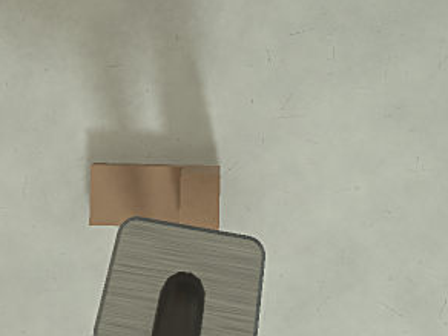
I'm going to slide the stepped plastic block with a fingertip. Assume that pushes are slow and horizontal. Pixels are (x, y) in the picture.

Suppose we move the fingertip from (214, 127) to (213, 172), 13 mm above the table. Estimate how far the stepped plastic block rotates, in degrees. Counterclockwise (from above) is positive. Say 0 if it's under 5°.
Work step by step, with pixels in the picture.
In the picture, it goes mostly down.
The center of mass is at (173, 197).
The push's line passes right of the center of mass.
Pushing down, right of the center of mass, turns it clockwise.
Answer: -23
